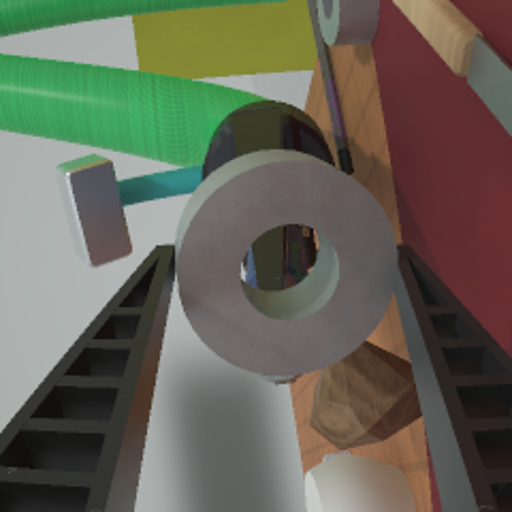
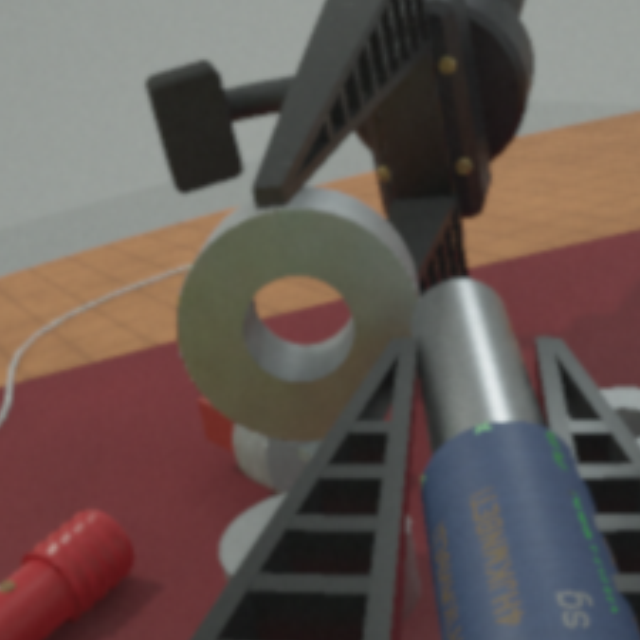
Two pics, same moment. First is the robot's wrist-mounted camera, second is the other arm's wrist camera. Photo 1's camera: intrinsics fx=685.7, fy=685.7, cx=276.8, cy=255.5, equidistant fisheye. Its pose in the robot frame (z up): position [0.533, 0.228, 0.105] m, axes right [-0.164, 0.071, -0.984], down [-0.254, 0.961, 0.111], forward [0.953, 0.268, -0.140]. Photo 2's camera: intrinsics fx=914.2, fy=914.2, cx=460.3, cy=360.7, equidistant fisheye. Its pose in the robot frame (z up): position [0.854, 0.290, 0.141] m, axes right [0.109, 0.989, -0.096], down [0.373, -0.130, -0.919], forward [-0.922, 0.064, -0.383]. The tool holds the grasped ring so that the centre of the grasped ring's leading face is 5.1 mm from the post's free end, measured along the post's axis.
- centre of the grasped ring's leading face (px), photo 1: [275, 249]
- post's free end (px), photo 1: [279, 356]
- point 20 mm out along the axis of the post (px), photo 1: [280, 390]
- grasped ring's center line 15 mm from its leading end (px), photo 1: [286, 266]
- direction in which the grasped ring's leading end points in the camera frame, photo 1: [-0.17, -0.27, 0.95]
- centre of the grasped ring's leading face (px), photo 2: [298, 330]
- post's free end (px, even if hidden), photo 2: [457, 317]
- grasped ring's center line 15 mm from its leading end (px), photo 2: [303, 305]
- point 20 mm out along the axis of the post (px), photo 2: [446, 272]
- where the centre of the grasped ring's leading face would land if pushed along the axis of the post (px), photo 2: [297, 343]
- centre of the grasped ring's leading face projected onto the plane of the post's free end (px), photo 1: [275, 243]
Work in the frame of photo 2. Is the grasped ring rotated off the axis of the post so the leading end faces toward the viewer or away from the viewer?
toward
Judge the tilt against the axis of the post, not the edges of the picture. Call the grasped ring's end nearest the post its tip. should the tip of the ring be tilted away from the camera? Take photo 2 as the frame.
yes
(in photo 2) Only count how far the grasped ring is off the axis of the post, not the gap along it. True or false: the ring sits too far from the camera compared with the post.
True
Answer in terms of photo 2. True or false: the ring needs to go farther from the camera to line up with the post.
False
